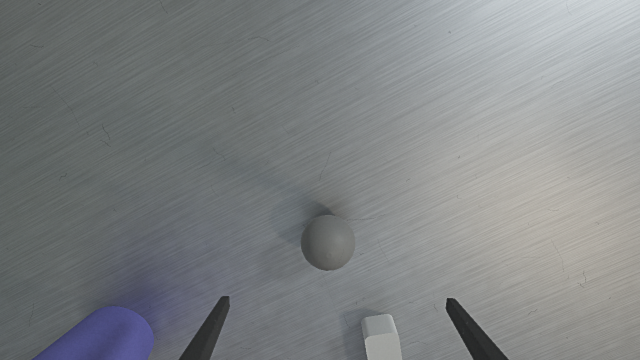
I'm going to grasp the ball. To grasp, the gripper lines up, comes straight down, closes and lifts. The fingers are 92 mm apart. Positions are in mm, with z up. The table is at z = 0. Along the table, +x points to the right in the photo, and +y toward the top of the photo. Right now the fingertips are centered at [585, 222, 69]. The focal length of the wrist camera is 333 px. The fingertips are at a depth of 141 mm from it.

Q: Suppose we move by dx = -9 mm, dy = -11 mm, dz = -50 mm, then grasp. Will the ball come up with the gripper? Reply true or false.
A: false

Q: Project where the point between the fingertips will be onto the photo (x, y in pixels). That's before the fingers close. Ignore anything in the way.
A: [317, 266]
